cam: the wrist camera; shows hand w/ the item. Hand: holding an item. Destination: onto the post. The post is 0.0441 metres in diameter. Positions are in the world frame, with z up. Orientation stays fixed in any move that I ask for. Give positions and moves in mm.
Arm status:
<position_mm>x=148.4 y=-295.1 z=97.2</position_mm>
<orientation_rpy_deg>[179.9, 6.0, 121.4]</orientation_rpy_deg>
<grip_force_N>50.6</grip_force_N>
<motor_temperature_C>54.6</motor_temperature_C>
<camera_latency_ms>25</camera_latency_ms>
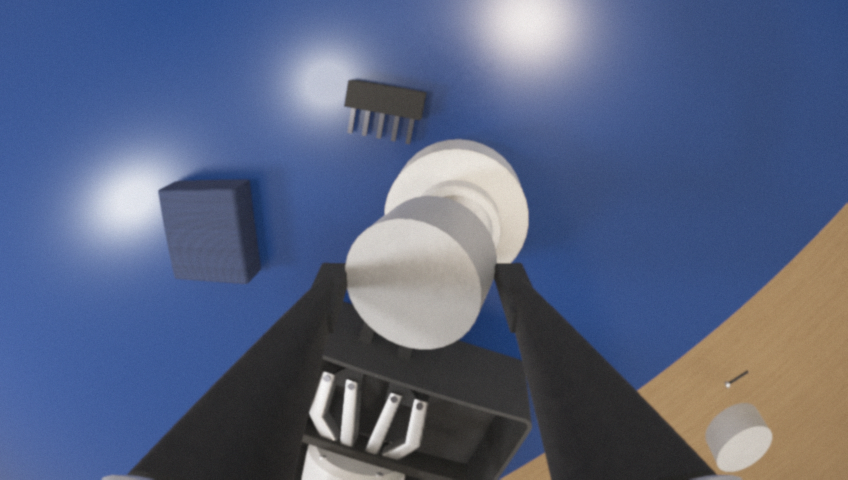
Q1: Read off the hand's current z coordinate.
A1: 97.2
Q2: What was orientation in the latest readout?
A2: [179.9, 6.0, 121.4]
